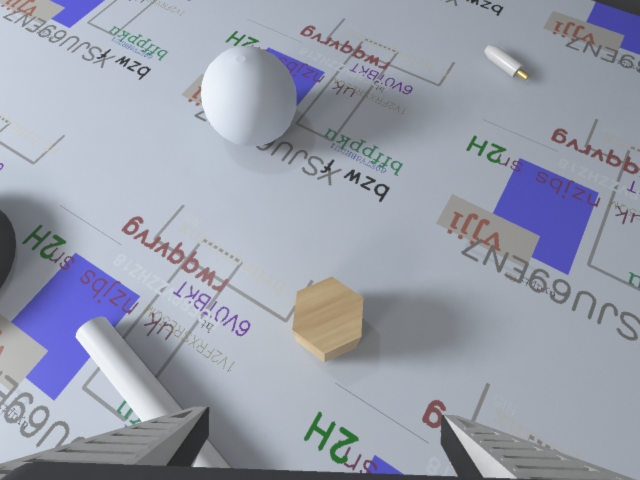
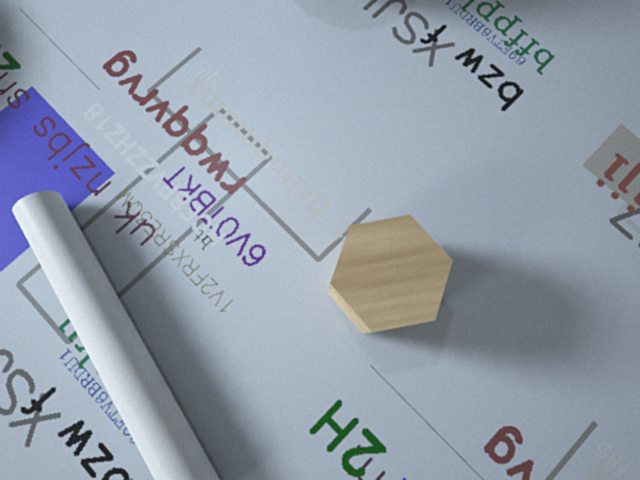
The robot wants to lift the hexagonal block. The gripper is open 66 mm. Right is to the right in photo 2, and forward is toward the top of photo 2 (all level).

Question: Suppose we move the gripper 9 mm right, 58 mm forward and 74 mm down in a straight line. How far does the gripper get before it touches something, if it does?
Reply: All the way
